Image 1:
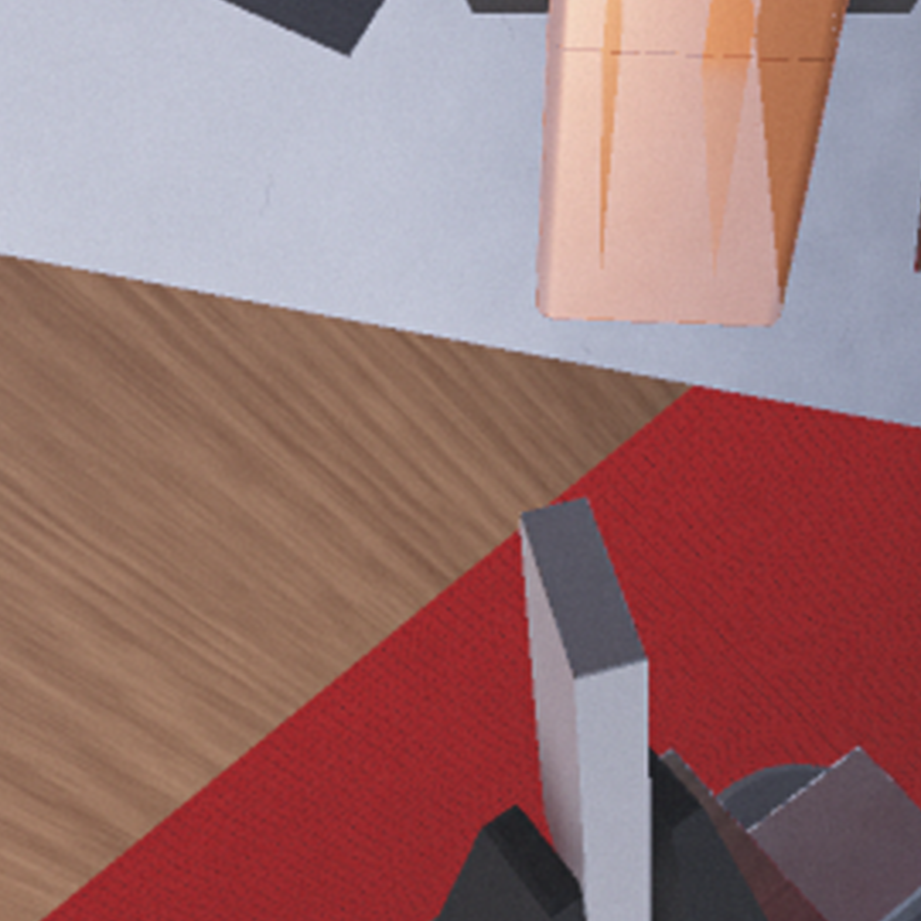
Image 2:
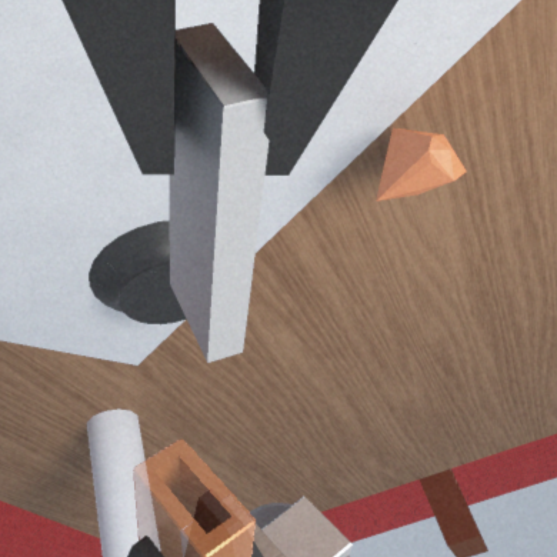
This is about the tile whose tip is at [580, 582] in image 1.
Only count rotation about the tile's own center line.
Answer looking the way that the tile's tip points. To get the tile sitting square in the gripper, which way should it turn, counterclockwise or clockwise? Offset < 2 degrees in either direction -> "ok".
Clockwise
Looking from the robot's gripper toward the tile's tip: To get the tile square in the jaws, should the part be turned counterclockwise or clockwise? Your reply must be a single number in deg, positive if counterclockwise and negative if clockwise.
-21
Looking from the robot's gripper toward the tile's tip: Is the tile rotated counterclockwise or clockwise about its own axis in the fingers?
Counterclockwise
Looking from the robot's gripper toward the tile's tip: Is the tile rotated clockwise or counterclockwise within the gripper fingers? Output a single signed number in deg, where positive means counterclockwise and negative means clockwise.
21
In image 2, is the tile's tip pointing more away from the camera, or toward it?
Away
